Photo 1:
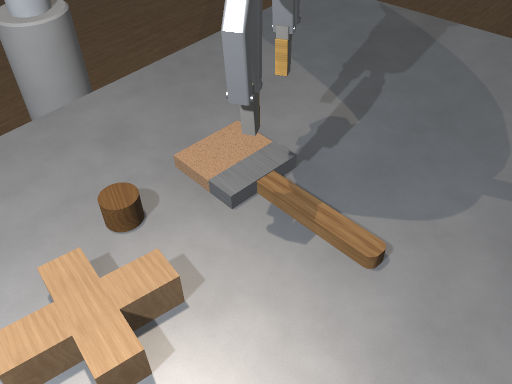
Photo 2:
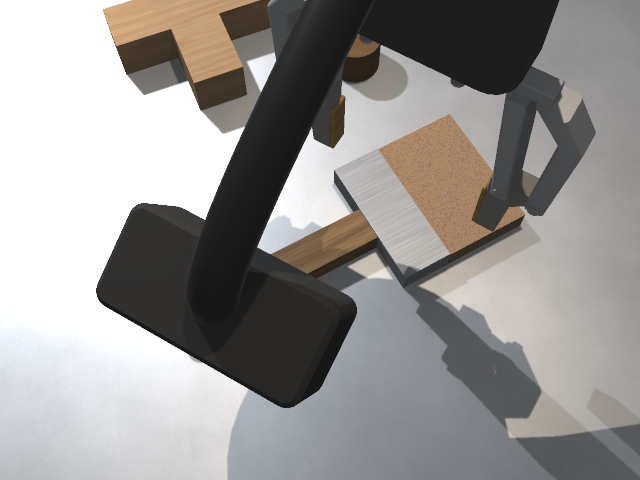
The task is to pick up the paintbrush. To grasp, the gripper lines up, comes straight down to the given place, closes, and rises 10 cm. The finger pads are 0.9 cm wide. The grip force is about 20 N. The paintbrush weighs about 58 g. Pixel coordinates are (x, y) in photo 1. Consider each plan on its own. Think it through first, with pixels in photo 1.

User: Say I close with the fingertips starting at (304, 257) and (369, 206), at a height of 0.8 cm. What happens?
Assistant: Way in: clear.
The fingers overlap it by 0.4 cm from their tips.
Width at the pads: 1.7 cm
Once gripped, the pads press on it head-on.
Weight: about 58 g
Center of mass: (259, 177), 8.0 cm horizontally from the middle of where it's gripped
The pads can hold that.
Answer: It's held firmly, and lifts cleanly.

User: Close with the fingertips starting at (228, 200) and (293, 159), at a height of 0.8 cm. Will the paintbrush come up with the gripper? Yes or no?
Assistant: Way in: a finger hits the paintbrush at (290, 152).
Answer: No

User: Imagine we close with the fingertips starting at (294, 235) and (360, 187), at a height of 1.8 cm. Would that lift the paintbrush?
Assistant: Way in: clear.
Between the pads: nothing. They close 0.6 cm short of it.
Answer: No.

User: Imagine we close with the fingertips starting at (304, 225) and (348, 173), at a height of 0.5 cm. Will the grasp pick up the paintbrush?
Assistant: Way in: clear.
The fingers overlap it by 0.7 cm from their tips.
Width at the pads: 1.7 cm
Once gripped, the pads press on it head-on.
Weight: about 58 g
Center of mass: (259, 177), 5.6 cm horizontally from the middle of where it's gripped
The pads can hold that.
Answer: Yes

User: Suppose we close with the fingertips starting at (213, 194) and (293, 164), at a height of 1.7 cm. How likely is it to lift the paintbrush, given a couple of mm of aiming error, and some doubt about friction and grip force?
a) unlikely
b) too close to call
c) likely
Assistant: Way in: clear.
Between the pads: nothing. They close 0.4 cm short of it.
Answer: a
